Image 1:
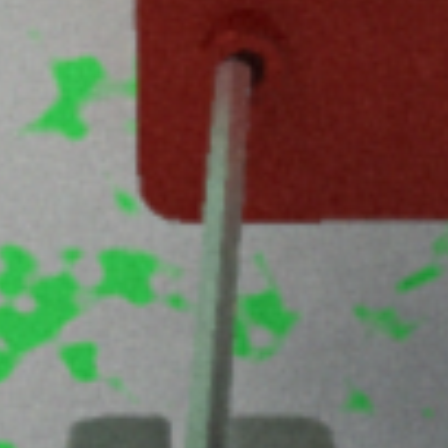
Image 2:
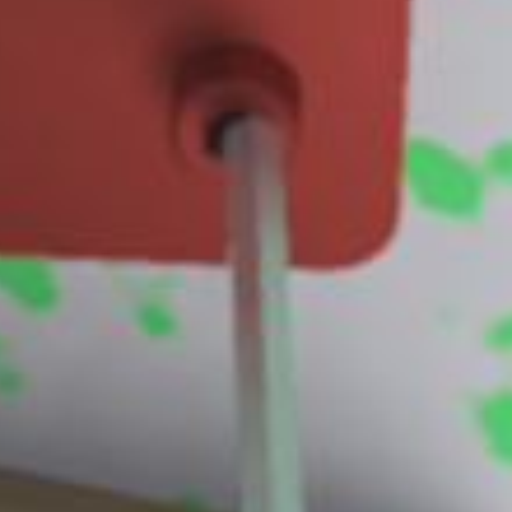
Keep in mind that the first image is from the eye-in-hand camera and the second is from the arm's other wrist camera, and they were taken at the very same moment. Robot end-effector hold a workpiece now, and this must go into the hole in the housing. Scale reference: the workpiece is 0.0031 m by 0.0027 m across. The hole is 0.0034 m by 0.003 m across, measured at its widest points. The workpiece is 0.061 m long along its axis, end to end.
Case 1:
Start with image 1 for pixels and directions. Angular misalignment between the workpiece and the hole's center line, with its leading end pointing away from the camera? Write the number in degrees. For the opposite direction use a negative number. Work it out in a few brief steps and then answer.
Leading end at [233, 74]
30 mm back along its center line: [217, 302]
If it were straight, that would be at [246, 282]
The difference has a component of 18.4 px further from the camera
At about 11.99 px/mm, that's 18.4 / 11.99 = 1.5 mm
Its rear end leans asin(1.5 / 30) = 3° that way, so its leading end points nearer to the camera
=> -3

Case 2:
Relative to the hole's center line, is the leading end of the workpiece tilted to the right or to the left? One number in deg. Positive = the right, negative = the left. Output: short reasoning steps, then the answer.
Leading end at [233, 74]
30 mm back along its center line: [217, 302]
If it were straight, that would be at [246, 282]
The difference has a component of 30.9 px to the left
At about 14.41 px/mm, that's 30.9 / 14.41 = 2.1 mm
Its rear end leans asin(2.1 / 30) = 4° that way, so its leading end points to the right
=> 4

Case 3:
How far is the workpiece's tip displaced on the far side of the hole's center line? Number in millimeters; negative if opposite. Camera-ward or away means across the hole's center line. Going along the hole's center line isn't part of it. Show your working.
Image 1: leading end at [233, 74], hole at [245, 70]
Image 2: leading end at [252, 138], hole at [234, 138]
Let g be the gap along the axis, d the offset away from image 1's camera, and s the offset to the right in image 1
s ≈ -1.0 mm
In image 1 it looks 0.3 mm out along the axis: 0.46 g + 0.89 d + 0.01 s = 0.3
In image 2 it looks -0.1 mm out along the axis: 0.62 g - 0.78 d + 0.1 s = -0.1
Solving: g = 0.3 mm, d = 0.2 mm
=> 0.2
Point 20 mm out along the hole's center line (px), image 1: [254, 200]
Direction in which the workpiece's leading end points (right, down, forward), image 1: [0.07, -0.71, 0.70]
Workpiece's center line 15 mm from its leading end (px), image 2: [261, 317]
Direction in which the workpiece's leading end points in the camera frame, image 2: [-0.01, -0.48, 0.88]
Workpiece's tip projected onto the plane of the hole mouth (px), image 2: [252, 135]
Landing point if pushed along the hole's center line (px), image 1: [233, 72]

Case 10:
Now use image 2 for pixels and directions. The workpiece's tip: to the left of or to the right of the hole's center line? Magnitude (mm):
Right, 1.0 mm
